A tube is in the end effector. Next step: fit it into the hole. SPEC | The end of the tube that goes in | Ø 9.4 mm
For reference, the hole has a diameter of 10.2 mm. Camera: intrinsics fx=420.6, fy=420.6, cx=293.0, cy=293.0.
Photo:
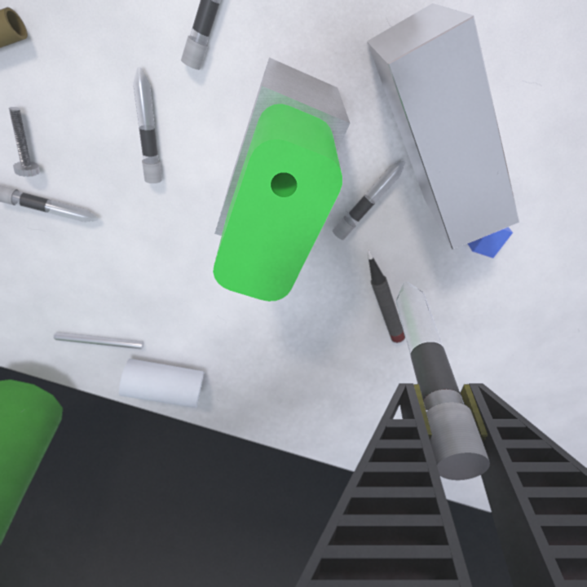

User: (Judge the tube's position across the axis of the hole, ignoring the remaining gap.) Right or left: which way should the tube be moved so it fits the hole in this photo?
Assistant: left
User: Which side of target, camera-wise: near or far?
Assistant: Far.
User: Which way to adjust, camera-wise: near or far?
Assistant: Near.
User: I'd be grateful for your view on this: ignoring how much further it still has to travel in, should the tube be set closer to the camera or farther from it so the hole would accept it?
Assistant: closer
